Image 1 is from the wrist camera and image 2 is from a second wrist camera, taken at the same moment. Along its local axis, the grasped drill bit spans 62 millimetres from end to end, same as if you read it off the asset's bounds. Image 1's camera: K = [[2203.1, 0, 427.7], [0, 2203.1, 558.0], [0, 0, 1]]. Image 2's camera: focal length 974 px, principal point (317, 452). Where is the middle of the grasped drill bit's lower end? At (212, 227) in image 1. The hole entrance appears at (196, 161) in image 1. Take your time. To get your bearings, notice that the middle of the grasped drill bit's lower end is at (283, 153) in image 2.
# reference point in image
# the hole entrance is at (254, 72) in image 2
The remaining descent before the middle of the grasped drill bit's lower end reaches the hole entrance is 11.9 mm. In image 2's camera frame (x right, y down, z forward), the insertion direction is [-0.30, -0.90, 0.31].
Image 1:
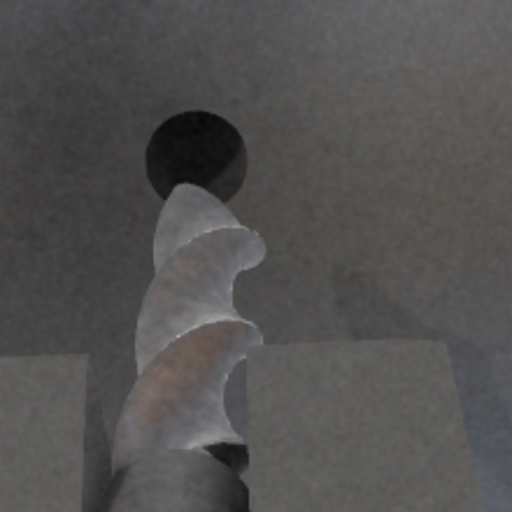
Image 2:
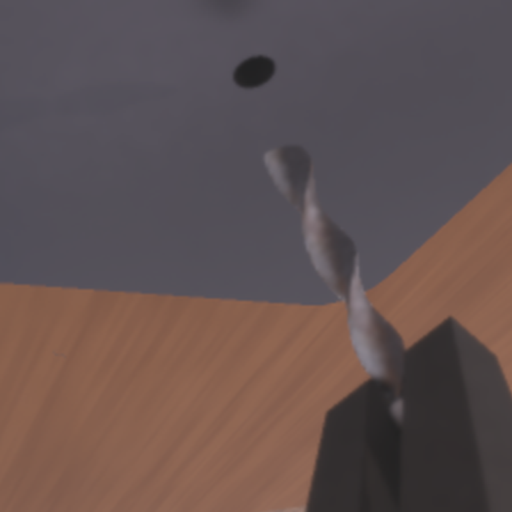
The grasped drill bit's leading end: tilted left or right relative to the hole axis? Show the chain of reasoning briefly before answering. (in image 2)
Leading end at (283, 153)
30 mm back along its center line: (389, 368)
If it were straight, that would be at (367, 382)
The difference has a component of 26.1 px right
At about 9.54 px/mm, that's 26.1 / 9.54 = 2.7 mm
Its rear end leans asin(2.7 / 30) = 5° that way, so its leading end points left
=> left

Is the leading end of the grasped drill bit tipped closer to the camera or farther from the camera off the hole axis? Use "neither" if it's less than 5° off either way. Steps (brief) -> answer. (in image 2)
Leading end at (283, 153)
30 mm back along its center line: (389, 368)
If it were straight, that would be at (367, 382)
The difference has a component of 3.9 px closer to the camera
At about 3.45 px/mm, that's 3.9 / 3.45 = 1.1 mm
Its rear end leans asin(1.1 / 30) = 2° that way, so its leading end points farther from the camera
=> neither
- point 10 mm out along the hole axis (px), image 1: (209, 215)
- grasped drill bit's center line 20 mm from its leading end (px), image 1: (195, 370)
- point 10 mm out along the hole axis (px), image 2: (278, 139)
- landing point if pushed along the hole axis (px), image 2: (254, 72)
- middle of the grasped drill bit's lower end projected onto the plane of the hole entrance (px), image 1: (196, 161)

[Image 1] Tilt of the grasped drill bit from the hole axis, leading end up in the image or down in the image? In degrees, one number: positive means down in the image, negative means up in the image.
1
